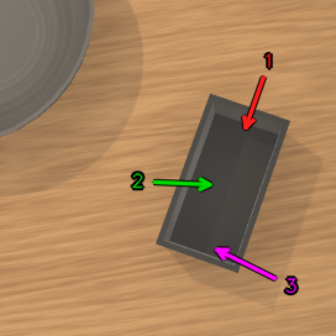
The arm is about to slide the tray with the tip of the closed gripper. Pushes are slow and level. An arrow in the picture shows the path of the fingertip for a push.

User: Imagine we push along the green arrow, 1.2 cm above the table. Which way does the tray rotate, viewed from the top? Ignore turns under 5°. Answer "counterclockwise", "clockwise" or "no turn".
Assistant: no turn
